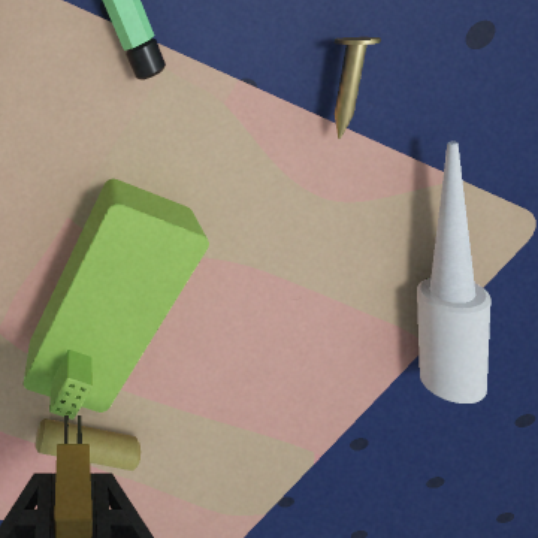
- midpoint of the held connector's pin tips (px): (72, 430)
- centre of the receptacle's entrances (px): (70, 400)
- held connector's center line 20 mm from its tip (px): (73, 511)
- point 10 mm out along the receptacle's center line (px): (69, 431)
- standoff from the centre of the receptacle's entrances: 11 mm
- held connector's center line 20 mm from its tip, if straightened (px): (70, 510)
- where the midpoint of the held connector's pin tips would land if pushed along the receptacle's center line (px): (73, 397)
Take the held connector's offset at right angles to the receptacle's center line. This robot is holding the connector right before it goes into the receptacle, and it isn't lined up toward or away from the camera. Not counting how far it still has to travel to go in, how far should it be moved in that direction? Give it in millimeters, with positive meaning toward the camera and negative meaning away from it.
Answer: -1 mm
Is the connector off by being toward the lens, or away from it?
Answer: Toward the lens, 1 mm.
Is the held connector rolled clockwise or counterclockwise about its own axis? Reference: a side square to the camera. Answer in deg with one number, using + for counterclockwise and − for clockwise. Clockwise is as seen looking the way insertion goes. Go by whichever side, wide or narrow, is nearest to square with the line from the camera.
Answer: 0
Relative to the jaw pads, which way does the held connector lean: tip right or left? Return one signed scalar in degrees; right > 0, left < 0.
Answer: 0
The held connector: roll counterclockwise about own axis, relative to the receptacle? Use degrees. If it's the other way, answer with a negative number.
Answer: 22
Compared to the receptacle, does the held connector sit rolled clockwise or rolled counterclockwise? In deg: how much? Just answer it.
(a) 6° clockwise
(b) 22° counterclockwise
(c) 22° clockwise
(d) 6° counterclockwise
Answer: b
